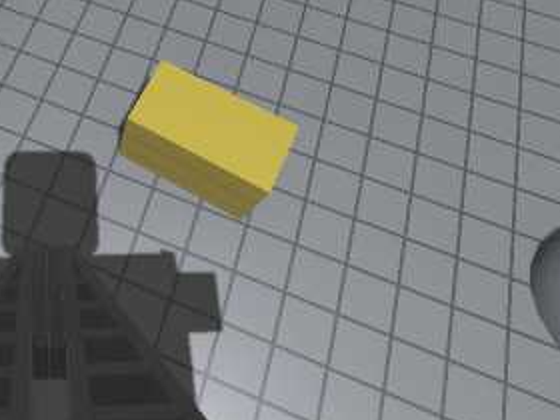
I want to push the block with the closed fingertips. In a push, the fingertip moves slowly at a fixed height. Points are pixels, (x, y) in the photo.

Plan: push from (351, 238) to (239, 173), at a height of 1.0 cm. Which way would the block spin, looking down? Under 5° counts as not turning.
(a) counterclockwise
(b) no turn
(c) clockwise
b
